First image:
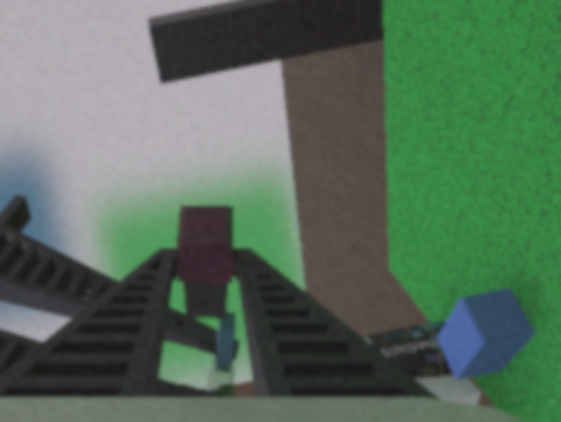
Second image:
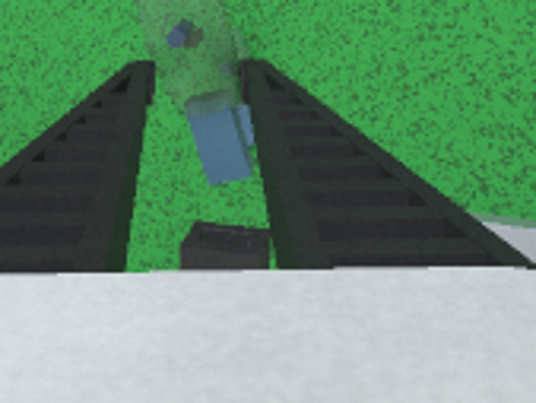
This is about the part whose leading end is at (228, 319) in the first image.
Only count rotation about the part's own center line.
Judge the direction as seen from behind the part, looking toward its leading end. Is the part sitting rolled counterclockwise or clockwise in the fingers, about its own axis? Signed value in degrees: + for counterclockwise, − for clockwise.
-13

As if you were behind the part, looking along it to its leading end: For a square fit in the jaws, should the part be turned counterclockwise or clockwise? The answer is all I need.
counterclockwise

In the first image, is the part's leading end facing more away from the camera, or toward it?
toward
